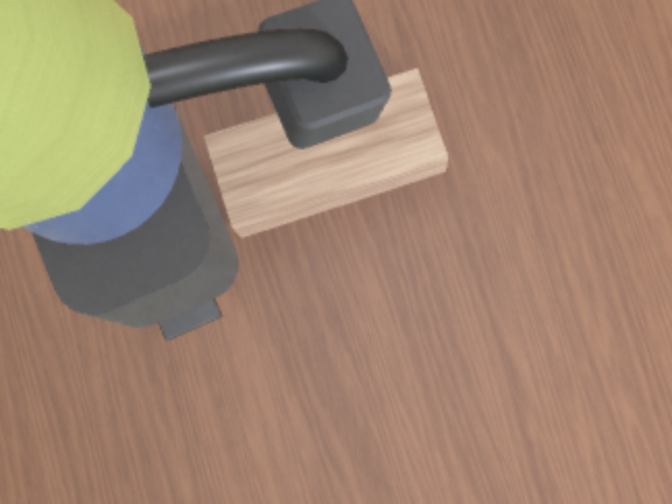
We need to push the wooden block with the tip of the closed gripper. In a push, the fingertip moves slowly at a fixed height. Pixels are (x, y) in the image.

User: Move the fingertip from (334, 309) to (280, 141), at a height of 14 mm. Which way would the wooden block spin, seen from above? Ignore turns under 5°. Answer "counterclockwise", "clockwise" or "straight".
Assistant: clockwise
